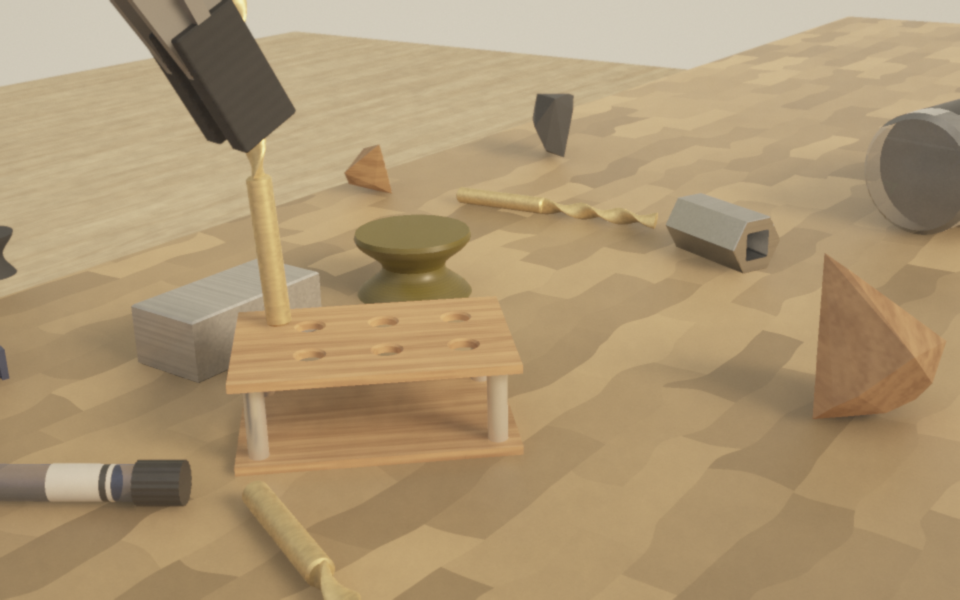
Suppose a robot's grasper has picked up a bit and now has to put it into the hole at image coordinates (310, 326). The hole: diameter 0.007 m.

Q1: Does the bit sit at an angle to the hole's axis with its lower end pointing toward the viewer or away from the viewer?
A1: toward
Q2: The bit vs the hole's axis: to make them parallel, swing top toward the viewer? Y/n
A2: yes
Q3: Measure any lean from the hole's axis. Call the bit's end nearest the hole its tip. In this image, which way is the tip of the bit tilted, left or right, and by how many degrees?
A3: Right, 3 degrees
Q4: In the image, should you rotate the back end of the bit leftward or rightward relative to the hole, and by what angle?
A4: Rightward, 3°
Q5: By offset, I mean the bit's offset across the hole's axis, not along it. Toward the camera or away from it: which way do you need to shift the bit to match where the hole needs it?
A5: Toward
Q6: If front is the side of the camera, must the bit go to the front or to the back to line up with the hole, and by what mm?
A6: To the front, 2.5 mm.
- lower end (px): (279,323)
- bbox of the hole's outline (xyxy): [296, 321, 323, 331]
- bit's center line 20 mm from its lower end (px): (268,248)
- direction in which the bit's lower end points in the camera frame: [0.09, 0.96, 0.27]
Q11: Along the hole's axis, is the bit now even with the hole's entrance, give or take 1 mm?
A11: yes
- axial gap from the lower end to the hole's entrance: 0.04 cm
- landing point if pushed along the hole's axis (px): (279,325)
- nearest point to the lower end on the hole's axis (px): (309,324)
